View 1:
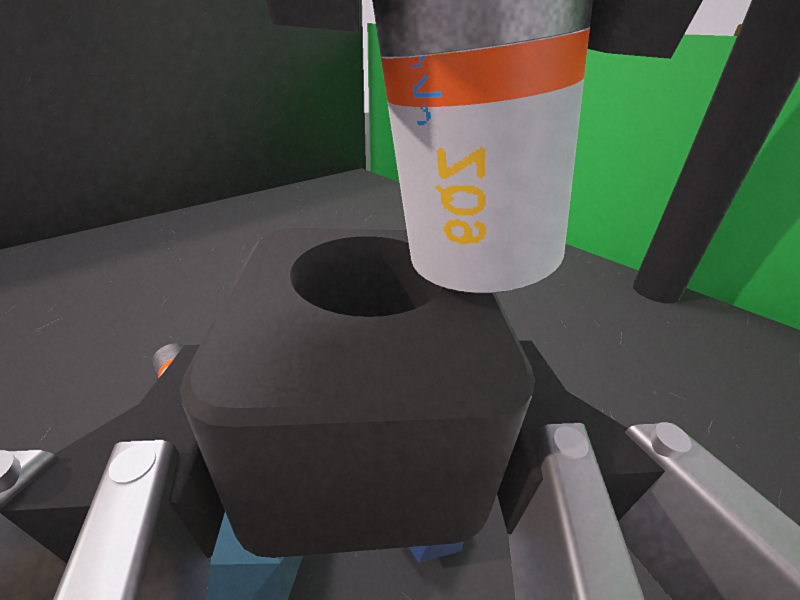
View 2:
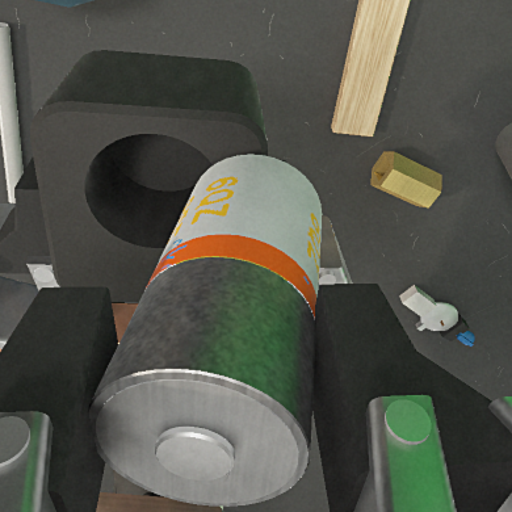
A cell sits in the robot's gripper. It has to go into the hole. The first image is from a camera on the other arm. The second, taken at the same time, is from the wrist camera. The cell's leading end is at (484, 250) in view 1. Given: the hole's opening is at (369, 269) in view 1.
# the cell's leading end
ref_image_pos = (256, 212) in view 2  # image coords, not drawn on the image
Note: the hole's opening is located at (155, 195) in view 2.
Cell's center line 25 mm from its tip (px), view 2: (234, 298)
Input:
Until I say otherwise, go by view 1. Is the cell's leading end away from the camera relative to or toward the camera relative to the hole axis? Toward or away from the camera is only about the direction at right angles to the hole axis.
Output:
Away
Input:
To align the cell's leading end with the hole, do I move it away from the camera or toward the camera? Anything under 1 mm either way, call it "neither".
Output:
Toward
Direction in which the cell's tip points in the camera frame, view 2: [0.09, -0.53, 0.84]
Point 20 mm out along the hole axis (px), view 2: (142, 258)
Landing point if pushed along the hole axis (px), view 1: (480, 272)
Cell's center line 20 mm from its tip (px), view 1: (482, 131)
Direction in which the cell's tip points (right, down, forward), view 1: [0.13, 0.81, 0.57]
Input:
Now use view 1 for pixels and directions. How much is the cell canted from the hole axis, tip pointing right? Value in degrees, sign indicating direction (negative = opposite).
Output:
11
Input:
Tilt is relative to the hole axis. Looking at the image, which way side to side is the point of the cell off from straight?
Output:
Right
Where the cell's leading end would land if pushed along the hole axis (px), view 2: (255, 200)
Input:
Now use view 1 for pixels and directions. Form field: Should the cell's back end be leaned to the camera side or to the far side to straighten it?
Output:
The back end should be leaned 2° to the far side.
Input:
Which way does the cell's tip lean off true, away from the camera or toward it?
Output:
Away
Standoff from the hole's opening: 4.4 mm
